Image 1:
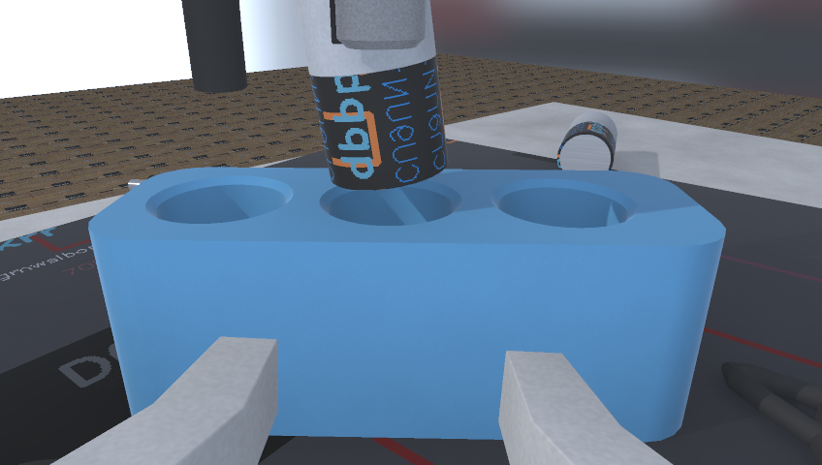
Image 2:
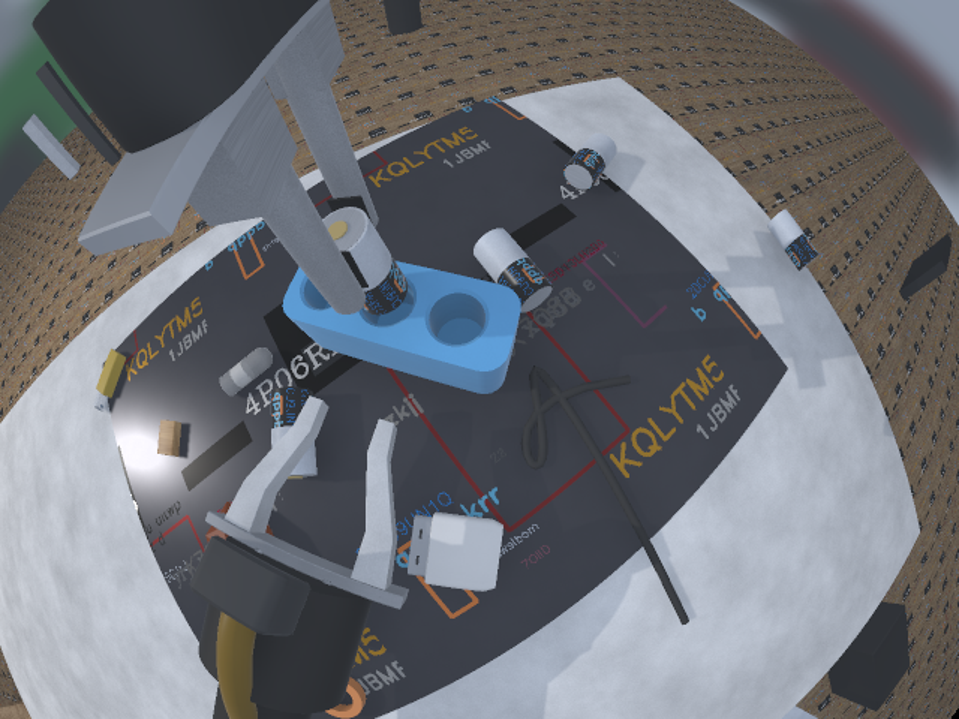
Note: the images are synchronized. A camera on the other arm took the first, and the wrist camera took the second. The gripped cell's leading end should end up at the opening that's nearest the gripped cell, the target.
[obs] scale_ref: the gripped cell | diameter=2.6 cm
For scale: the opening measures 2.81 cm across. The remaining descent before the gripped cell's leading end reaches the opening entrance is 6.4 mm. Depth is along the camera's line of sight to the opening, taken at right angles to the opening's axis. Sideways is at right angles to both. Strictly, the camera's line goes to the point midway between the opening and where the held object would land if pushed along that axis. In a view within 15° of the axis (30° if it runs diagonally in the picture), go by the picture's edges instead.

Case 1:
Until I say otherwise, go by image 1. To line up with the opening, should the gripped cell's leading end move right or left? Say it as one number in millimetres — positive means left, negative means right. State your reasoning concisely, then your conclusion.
Tip at (389, 170), opening at (390, 198)
Gap along the axis ≈ 6.4 mm
Pushed straight in, it lands at (389, 197)
Its miss has a component of 1.0 px left
Scale that way ≈ 4.49 px/mm
Offset = 1.0 / 4.49 = 0.2 mm
Answer: -0.2
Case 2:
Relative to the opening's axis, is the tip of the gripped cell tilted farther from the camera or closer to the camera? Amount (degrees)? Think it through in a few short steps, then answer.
If it were straight, the gripped cell would be seen about 73° from end-on
It's seen about 73° from end-on
Its tail end leans 73 - 73 = 0°
Answer: 0°
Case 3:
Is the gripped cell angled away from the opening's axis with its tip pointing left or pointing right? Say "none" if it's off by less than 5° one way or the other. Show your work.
Tip at (389, 170)
20 mm back along its center line: (375, 77)
If it were straight, that would be at (388, 76)
The difference has a component of 13.4 px left
At about 4.87 px/mm, that's 13.4 / 4.87 = 2.8 mm
Its tail end leans asin(2.8 / 20) = 8° that way, so its tip points right
Answer: Right
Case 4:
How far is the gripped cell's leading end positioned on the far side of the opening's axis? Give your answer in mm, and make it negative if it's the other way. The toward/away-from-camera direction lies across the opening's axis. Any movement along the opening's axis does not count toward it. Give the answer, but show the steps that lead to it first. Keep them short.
Image 1: tip at (389, 170), opening at (390, 198)
Image 2: tip at (383, 291), opening at (386, 299)
Let g be the gap along the axis, d the offset away from image 1's camera, and s the offset to the right in image 1
s ≈ -0.2 mm
In image 1 it looks 6.3 mm out along the axis: 0.94 g + 0.34 d = 6.3
In image 2 it looks 0.3 mm across the axis (right is positive): 0.67 d + 0.74 s = 0.3
Solving: g = 6.5 mm, d = 0.7 mm
Answer: 0.7
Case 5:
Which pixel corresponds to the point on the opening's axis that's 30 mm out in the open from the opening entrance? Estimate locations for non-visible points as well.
(389, 59)
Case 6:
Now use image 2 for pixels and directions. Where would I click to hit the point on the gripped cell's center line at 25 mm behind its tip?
(363, 264)
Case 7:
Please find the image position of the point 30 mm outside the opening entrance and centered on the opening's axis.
(370, 268)
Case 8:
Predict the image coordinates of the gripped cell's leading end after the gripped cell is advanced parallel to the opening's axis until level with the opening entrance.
(386, 297)
